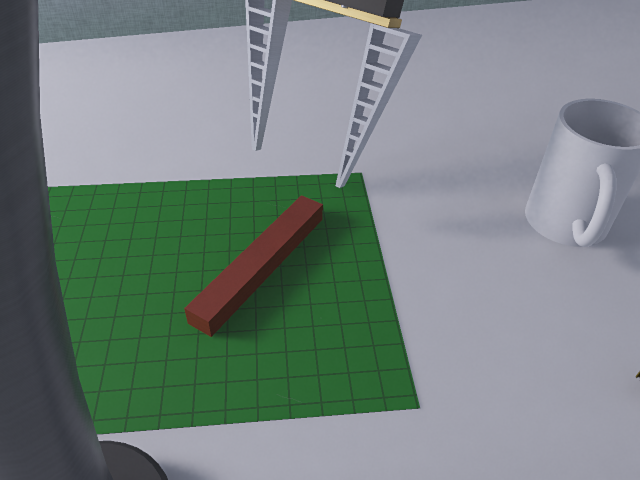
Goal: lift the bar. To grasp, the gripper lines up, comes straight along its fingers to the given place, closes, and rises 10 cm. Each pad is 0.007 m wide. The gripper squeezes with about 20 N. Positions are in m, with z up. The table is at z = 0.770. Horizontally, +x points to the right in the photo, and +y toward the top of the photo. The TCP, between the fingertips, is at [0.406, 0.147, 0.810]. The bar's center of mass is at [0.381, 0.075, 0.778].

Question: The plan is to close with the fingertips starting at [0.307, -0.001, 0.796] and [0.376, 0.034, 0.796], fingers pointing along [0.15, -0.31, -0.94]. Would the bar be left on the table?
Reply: Yes
